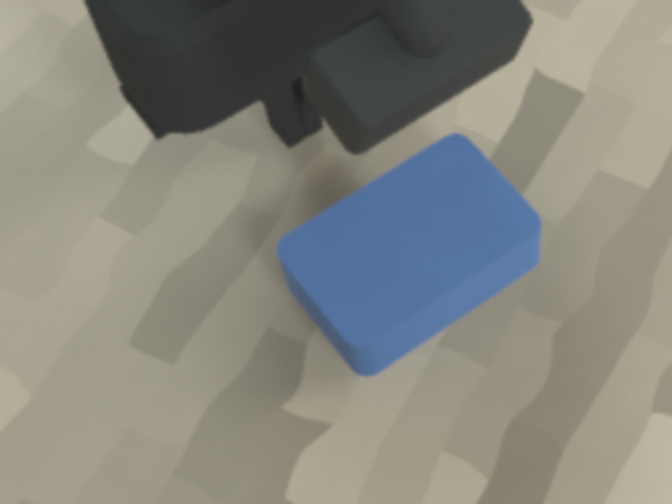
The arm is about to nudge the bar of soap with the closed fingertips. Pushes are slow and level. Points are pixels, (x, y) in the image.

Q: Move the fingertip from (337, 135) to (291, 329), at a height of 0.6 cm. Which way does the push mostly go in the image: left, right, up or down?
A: down

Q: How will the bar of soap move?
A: It slides, and turns counterclockwise by about 30° (seen from above).
